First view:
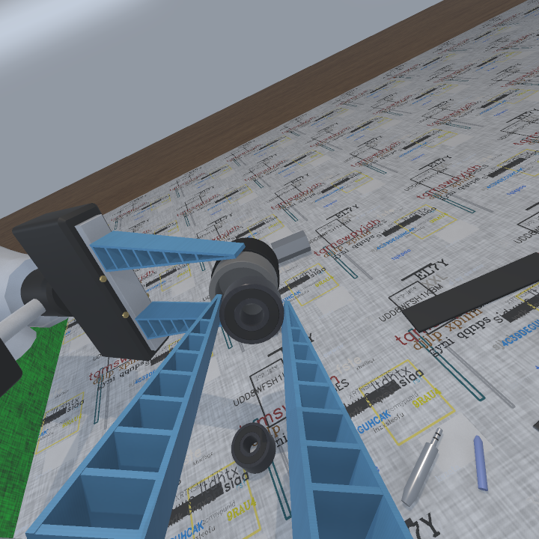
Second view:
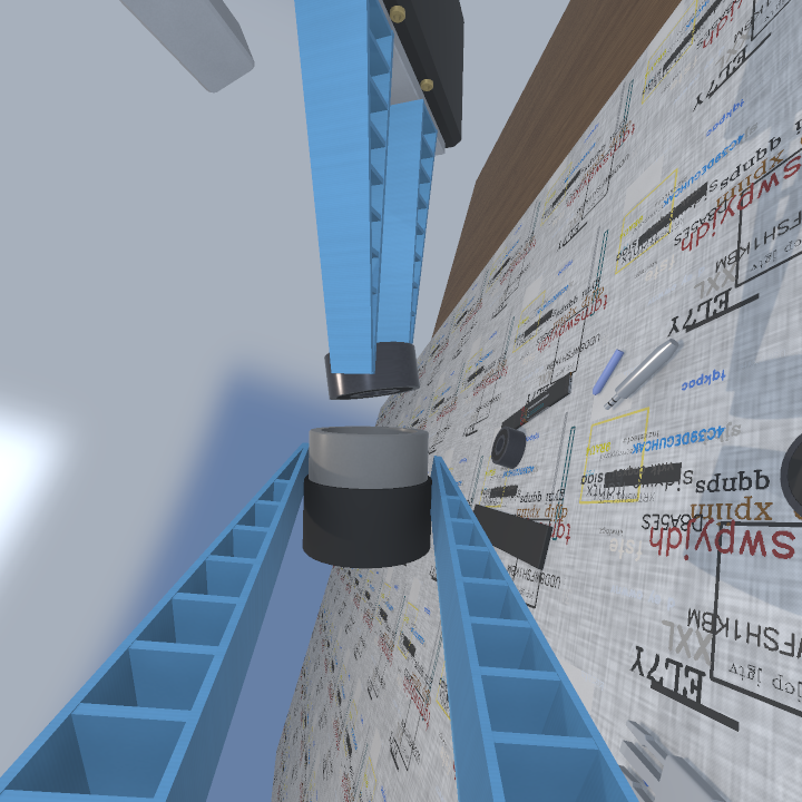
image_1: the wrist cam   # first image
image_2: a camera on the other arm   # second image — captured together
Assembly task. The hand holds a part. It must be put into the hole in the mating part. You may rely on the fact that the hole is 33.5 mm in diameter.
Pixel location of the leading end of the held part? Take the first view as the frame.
(252, 304)

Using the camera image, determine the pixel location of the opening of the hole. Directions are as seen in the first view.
(243, 293)

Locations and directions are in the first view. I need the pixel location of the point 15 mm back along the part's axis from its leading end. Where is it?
(251, 314)

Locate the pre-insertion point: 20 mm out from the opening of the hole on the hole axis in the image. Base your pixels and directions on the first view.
(240, 311)

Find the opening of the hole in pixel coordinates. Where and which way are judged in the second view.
(369, 430)

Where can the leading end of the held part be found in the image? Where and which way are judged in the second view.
(375, 393)

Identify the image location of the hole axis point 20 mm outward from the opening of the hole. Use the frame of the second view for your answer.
(370, 372)

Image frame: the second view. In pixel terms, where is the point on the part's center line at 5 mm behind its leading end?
(373, 379)

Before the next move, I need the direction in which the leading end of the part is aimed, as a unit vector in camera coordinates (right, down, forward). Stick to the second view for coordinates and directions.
[0.13, 0.99, -0.06]

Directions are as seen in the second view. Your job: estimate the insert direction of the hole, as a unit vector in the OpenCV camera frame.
[-0.02, 1.00, 0.01]

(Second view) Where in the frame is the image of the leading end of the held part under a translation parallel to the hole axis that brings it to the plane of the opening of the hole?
(374, 429)

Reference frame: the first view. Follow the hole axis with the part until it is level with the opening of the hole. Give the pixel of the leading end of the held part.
(253, 293)

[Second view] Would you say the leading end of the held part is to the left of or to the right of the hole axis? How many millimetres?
right, 2 mm

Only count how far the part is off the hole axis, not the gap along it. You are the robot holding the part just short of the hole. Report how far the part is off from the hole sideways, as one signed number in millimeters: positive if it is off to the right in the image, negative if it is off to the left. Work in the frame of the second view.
+2 mm

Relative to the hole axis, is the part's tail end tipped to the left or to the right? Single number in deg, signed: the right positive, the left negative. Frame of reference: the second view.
-8

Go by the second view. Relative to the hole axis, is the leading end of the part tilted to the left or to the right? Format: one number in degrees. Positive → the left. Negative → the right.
-8

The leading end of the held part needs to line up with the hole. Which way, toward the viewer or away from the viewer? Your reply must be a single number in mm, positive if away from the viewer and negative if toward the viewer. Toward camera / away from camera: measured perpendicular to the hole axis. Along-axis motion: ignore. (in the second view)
-6

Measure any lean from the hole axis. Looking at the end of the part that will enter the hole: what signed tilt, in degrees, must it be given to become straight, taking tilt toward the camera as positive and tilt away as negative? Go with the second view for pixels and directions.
-5°
